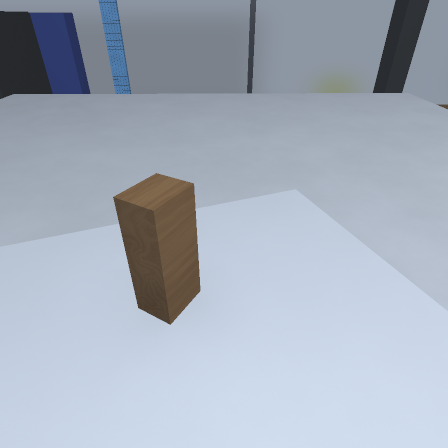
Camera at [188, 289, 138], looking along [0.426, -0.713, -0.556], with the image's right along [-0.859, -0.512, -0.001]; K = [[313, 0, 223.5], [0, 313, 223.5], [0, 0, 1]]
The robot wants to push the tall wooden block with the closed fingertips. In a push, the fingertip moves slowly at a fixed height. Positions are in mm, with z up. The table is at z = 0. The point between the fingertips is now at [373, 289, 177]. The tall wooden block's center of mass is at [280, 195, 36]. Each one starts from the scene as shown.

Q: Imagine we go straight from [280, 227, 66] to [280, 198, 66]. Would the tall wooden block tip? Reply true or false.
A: true

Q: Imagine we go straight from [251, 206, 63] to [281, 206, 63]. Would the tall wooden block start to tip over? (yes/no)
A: yes
